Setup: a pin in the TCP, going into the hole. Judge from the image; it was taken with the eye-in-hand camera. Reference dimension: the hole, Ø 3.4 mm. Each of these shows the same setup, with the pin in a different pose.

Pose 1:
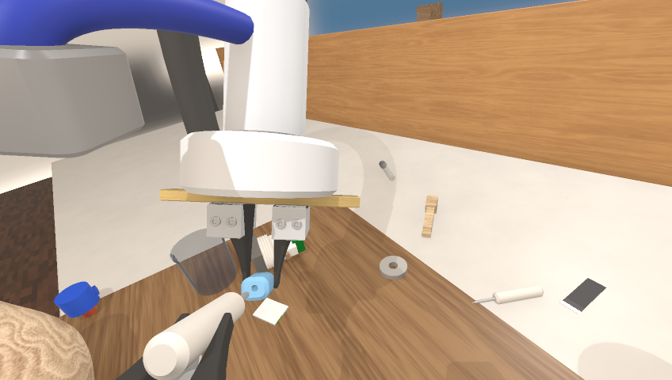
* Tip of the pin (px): (248, 292)
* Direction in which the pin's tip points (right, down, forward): [-0.02, 0.12, 0.99]
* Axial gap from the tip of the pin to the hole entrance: 1.0 cm

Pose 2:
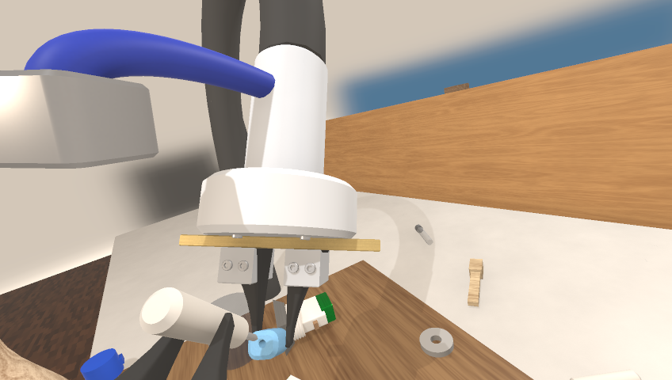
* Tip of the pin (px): (257, 338)
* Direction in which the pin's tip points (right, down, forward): [0.12, 0.54, 0.84]
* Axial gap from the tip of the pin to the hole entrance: 0.1 cm

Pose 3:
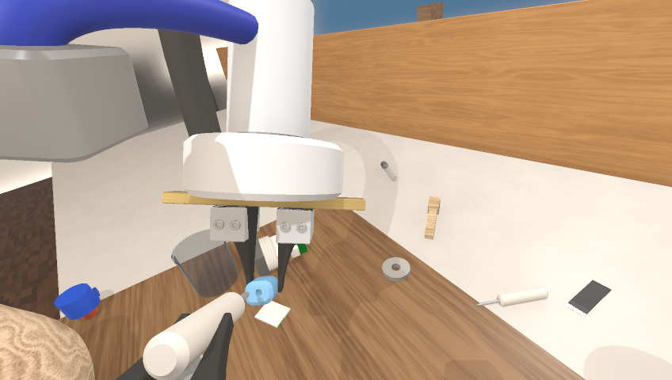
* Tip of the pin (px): (248, 292)
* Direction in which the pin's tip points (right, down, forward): [-0.02, 0.12, 0.99]
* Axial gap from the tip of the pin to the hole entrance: 0.8 cm

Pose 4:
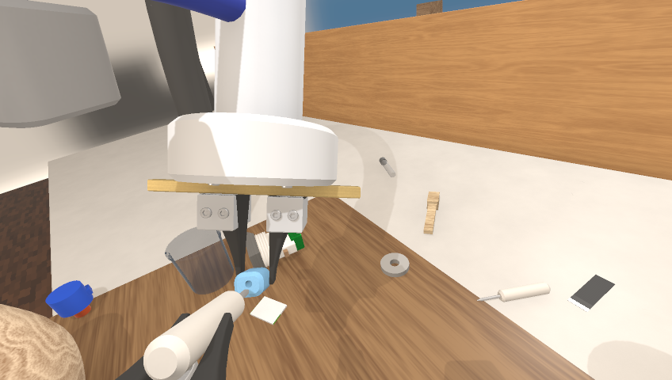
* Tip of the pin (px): (248, 290)
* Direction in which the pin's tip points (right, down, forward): [-0.03, 0.09, 1.00]
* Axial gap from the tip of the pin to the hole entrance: 0.0 cm

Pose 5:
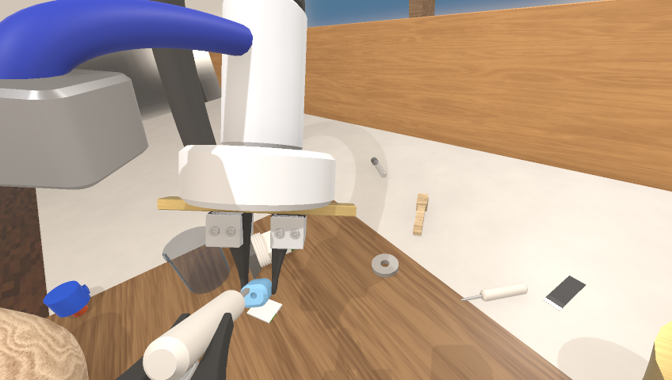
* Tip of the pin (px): (249, 288)
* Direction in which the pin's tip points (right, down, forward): [-0.02, 0.07, 1.00]
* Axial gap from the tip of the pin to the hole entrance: 1.4 cm

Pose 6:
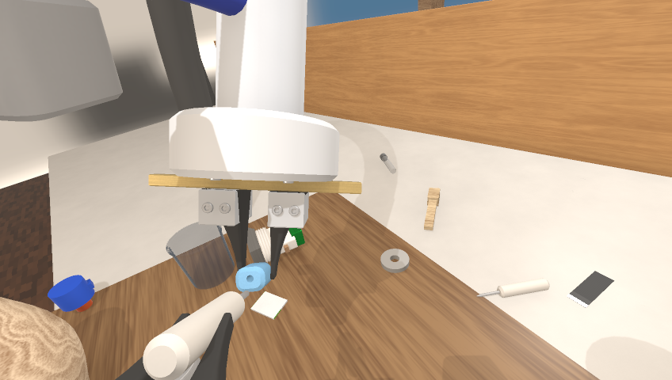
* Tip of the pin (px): (248, 291)
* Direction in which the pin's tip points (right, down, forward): [-0.02, 0.10, 0.99]
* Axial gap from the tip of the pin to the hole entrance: 0.1 cm

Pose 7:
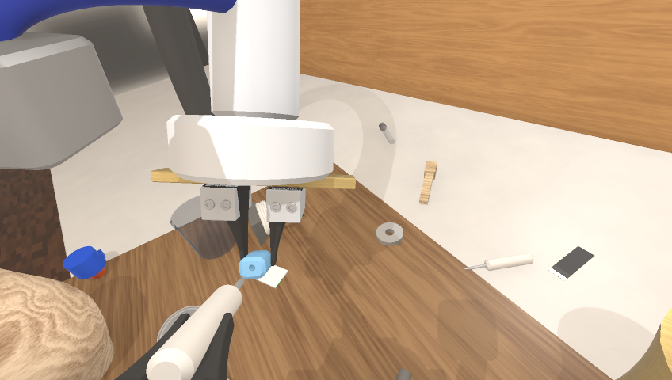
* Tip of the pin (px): (243, 278)
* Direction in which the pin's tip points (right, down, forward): [-0.07, -0.04, 1.00]
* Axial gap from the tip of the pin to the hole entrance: 1.4 cm

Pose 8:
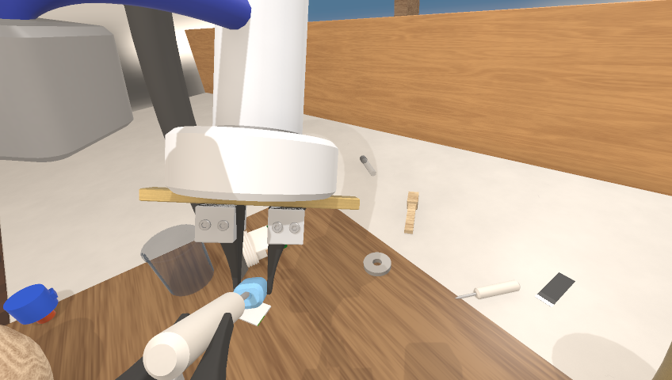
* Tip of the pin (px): (248, 292)
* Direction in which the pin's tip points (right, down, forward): [-0.02, 0.12, 0.99]
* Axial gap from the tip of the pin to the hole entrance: 0.0 cm
